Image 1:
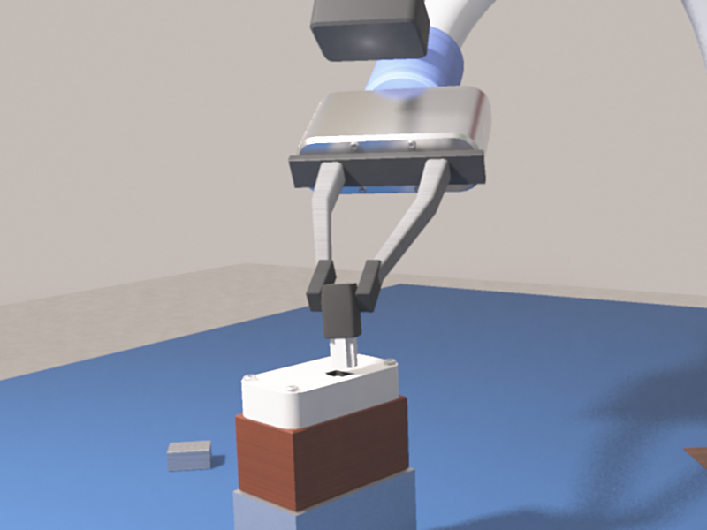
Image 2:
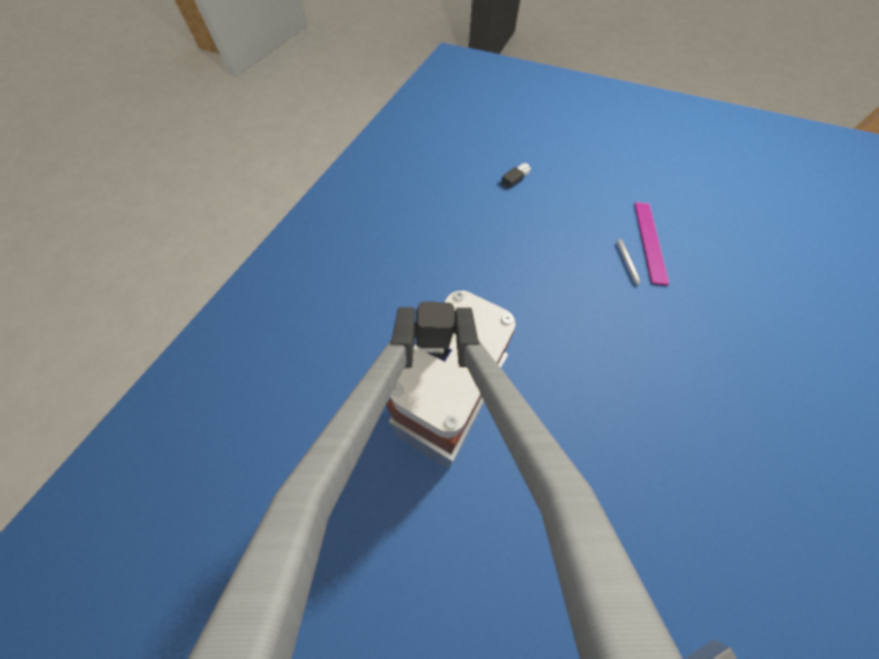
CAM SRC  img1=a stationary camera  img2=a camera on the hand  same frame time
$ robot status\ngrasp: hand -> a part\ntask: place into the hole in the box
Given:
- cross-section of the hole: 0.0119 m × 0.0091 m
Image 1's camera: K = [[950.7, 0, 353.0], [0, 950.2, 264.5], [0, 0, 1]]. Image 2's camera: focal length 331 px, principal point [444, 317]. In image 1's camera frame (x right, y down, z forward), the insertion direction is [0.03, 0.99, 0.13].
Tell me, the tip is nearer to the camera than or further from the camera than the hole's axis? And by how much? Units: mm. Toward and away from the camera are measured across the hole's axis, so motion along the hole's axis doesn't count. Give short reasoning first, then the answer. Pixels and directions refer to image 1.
Image 1: tip at [345, 367], hole at [339, 373]
Image 2: tip at [431, 346], hole at [437, 350]
Let g be the gap along the axis, d the offset away from image 1's camera, and s the offset to the right in image 1
s ≈ 3.0 mm
In image 1 it looks 2.8 mm out along the axis: 0.97 g + 0.24 d = 2.8
In image 2 it looks 1.8 mm out along the axis: 0.41 g - 0.87 d - 0.28 s = 1.8
Solving: g = 3.3 mm, d = -1.5 mm
Answer: nearer, 1.5 mm
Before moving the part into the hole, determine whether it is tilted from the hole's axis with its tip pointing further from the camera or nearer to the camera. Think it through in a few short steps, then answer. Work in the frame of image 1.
If it were straight, the part would be seen about 76° from end-on
It's seen about 83° from end-on
Its back end leans 83 - 76 = 7° further from the camera, so its tip points nearer to the camera
Answer: nearer
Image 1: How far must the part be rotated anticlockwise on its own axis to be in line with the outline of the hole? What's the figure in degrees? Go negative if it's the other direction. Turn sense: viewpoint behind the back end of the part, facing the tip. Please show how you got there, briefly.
Across its tip, its midline runs from [333, 367] to [356, 367]
Matched to the hole, that would run from [337, 366] to [353, 368]
So it's rolled about 30° anticlockwise
Answer: -30
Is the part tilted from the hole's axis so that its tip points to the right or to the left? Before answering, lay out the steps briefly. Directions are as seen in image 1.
Tip at [345, 367]
30 mm back along its center line: [341, 306]
If it were straight, that would be at [342, 307]
The difference has a component of 1.8 px to the left
At about 2.05 px/mm, that's 1.8 / 2.05 = 0.9 mm
Its back end leans asin(0.9 / 30) = 2° that way, so its tip points to the right
Answer: right
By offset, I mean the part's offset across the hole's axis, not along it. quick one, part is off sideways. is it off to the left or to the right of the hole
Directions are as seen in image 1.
to the right
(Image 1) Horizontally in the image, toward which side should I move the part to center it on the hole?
The left.
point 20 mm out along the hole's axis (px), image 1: [337, 333]
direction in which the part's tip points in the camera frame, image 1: [0.07, 1.00, 0.02]
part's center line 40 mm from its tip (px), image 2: [436, 315]
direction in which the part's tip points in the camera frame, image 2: [-0.08, 0.41, 0.91]
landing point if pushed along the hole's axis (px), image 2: [431, 349]
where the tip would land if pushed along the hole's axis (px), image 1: [345, 373]
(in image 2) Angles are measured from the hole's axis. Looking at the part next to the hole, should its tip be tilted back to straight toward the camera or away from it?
Its tip should be tilted back toward the camera.
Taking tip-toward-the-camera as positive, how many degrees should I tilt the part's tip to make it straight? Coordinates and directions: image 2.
5 degrees
